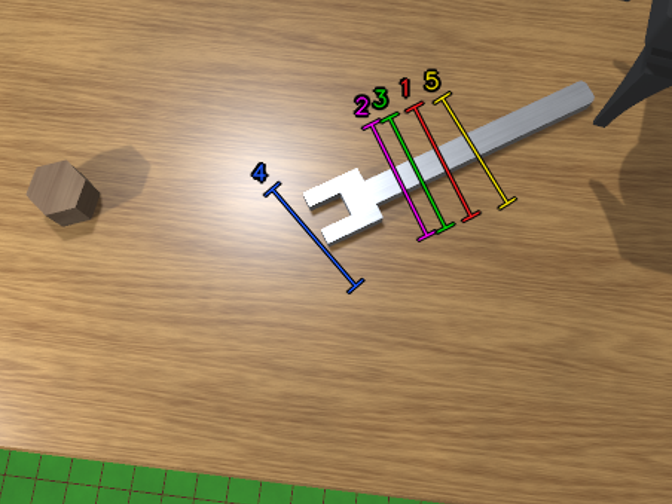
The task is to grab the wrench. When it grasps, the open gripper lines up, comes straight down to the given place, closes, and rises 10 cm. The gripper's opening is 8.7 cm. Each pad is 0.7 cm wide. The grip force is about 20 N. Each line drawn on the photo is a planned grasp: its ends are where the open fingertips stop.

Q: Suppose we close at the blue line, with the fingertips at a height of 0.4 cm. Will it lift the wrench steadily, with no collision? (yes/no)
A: no
